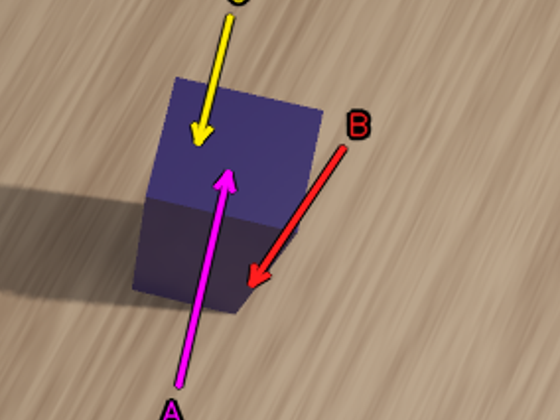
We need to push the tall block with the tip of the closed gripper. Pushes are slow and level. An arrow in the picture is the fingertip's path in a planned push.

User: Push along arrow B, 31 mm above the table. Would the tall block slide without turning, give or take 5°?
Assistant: No
